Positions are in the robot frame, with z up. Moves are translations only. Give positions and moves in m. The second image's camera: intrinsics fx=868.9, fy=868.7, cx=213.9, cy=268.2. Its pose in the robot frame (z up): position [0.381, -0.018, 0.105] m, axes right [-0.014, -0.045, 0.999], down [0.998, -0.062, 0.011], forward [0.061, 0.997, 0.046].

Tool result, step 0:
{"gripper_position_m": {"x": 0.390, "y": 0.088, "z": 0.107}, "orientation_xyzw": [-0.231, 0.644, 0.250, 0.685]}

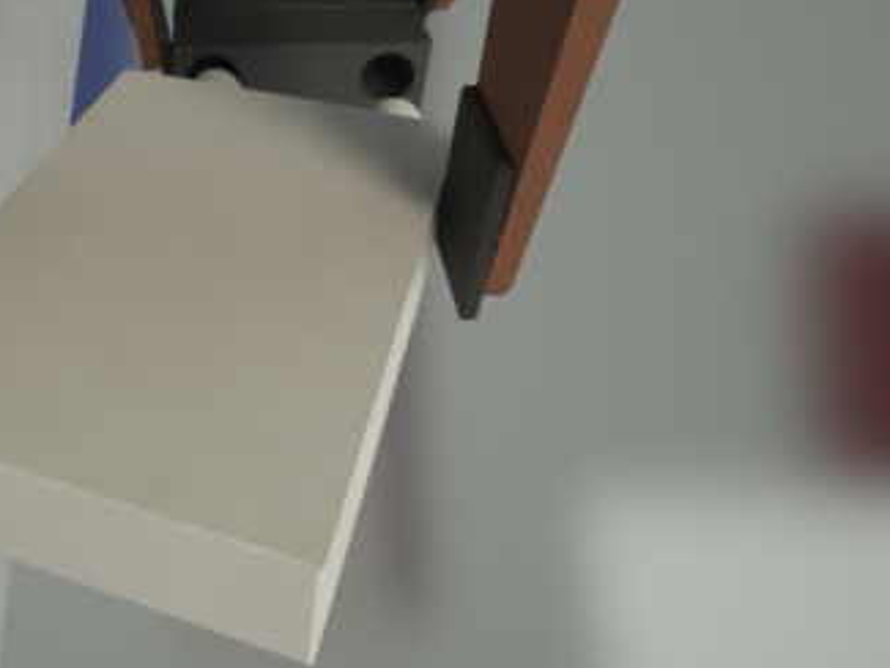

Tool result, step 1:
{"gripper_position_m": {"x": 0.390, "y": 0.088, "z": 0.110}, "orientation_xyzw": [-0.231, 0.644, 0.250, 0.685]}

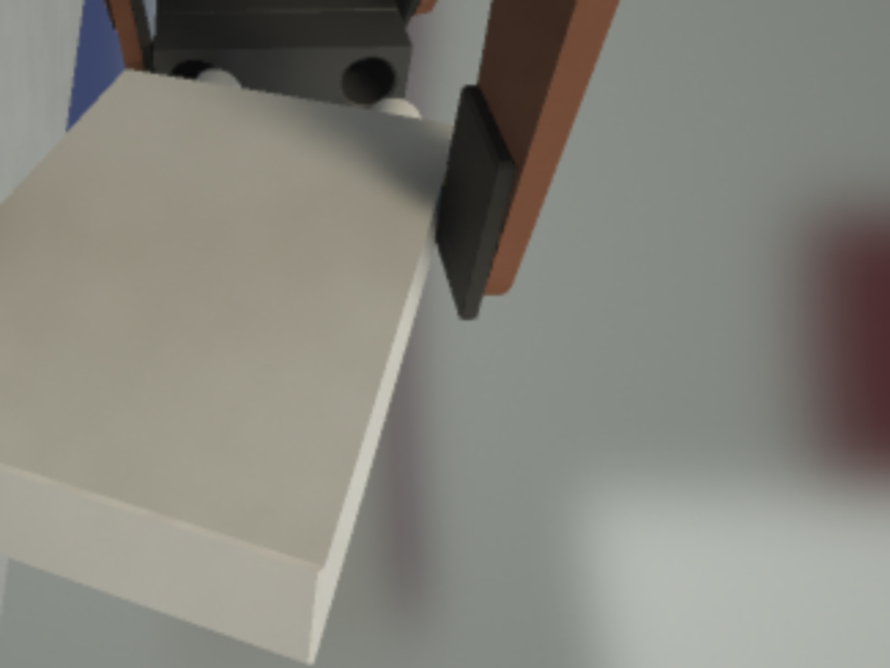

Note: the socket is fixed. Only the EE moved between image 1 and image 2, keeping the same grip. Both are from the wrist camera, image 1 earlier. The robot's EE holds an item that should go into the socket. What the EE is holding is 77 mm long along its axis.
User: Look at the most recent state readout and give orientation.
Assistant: [-0.231, 0.644, 0.250, 0.685]
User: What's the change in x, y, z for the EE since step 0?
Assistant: {"x": 0.000, "y": 0.000, "z": 0.003}
